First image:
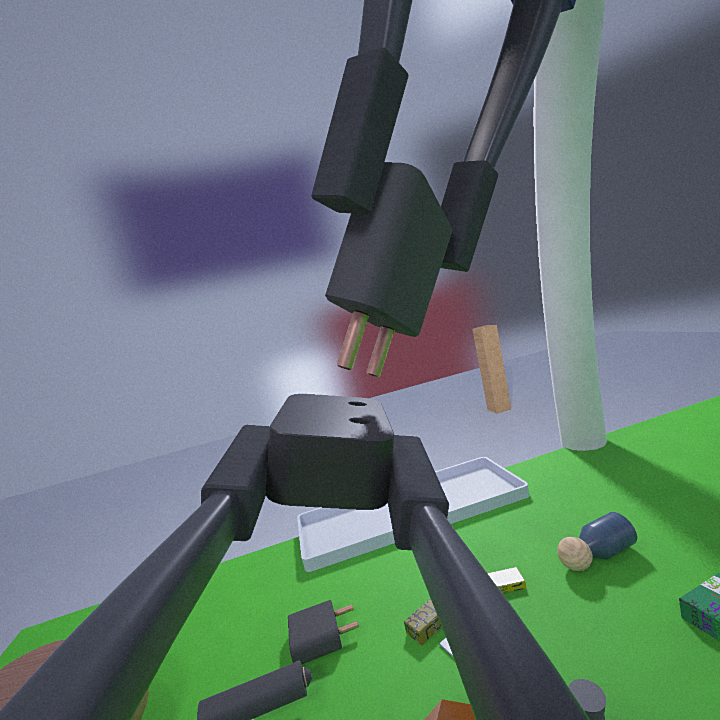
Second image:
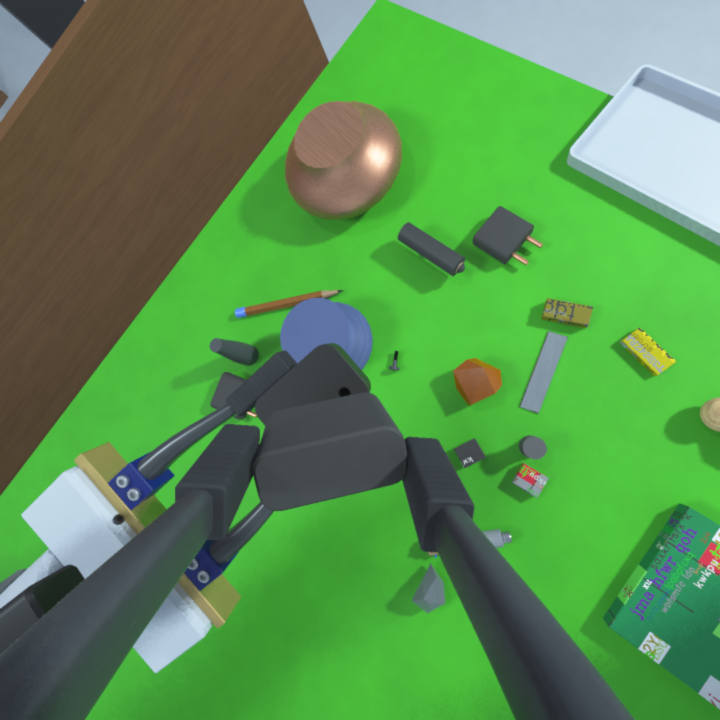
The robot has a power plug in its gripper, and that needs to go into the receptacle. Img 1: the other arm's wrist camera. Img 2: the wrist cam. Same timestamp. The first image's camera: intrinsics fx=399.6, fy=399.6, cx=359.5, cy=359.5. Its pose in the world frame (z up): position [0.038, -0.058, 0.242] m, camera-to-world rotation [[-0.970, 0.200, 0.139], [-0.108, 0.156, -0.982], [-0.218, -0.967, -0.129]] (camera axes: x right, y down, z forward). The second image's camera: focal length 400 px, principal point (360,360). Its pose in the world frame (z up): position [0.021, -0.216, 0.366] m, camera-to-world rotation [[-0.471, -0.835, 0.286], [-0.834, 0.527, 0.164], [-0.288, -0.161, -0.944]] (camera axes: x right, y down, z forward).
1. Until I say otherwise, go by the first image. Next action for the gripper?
Swing the power plug's back end 12.6 degrees left and 6.9 degrees towards the camera, pivoting on its leading end. Twist it 30.7 degrees counterclockwise, as seen from its back end. Shift the power plug 0.7 mm right and 1.7 mm towards the camera. Then slide it straight in.

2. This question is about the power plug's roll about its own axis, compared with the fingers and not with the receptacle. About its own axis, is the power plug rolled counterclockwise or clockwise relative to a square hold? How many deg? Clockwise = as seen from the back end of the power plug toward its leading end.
15.3 degrees counterclockwise
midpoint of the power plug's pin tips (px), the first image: (359,372)
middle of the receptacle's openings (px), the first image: (358,411)
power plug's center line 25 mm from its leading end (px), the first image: (385,288)
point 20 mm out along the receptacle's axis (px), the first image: (364,341)
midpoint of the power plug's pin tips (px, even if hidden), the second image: (323,410)
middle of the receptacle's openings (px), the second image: (326,408)
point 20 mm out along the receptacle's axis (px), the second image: (316,419)
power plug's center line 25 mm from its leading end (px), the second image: (327,433)
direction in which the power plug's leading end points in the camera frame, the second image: [-0.13, -0.17, 0.98]
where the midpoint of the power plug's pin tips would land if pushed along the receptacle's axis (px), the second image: (328,404)
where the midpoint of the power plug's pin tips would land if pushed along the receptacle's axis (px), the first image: (356,409)

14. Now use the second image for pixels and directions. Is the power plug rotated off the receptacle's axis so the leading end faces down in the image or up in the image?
up
